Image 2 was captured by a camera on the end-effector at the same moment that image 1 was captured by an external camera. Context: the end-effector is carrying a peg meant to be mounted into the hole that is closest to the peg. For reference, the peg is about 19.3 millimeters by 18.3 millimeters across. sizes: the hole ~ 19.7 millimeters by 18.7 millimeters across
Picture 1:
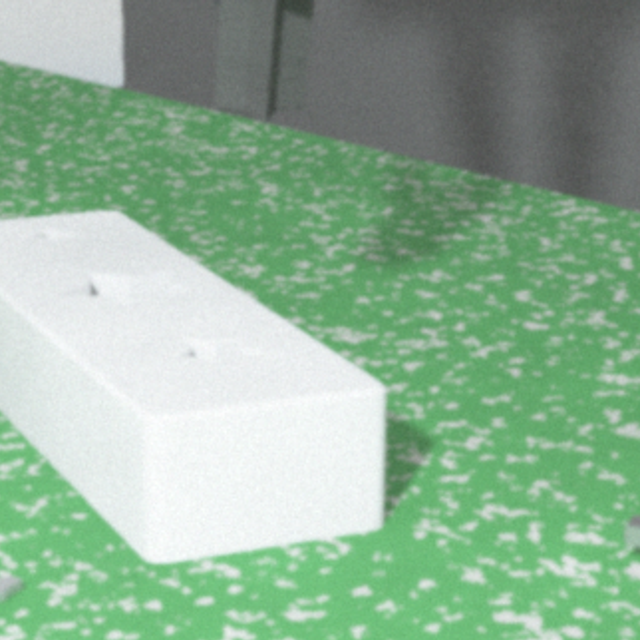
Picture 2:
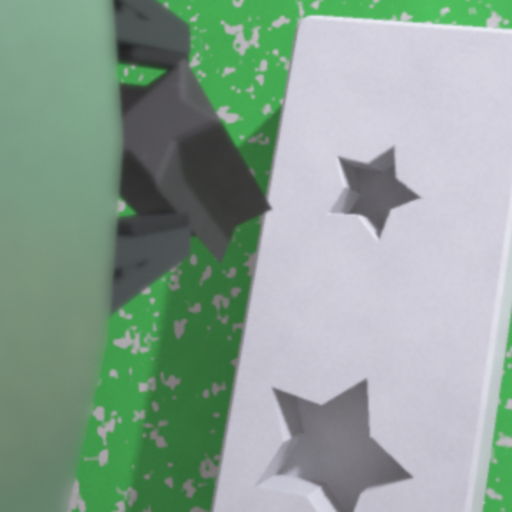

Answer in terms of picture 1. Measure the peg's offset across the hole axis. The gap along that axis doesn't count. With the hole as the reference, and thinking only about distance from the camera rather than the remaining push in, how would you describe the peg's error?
Further from the camera than the target
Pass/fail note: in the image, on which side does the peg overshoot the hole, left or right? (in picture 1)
Right
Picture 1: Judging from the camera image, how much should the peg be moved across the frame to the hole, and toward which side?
8.4 mm toward the left
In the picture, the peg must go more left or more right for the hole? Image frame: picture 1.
More left
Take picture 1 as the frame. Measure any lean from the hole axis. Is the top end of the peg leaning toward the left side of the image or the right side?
Right side
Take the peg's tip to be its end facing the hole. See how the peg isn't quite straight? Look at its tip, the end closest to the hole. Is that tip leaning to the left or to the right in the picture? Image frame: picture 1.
Left
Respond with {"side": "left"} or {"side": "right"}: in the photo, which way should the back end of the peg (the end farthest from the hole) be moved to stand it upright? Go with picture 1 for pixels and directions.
{"side": "left"}
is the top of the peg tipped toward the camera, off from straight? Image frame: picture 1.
yes
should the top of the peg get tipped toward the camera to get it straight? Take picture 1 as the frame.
no
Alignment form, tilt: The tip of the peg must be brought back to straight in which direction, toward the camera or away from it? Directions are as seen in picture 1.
The tip must be brought back 17° toward the camera.
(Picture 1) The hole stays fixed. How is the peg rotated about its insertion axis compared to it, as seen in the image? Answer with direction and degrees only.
counterclockwise 7 degrees
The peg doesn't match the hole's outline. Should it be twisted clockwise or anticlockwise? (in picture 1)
clockwise
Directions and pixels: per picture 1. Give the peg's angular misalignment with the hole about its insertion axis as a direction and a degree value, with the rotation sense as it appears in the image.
anticlockwise 7 deg
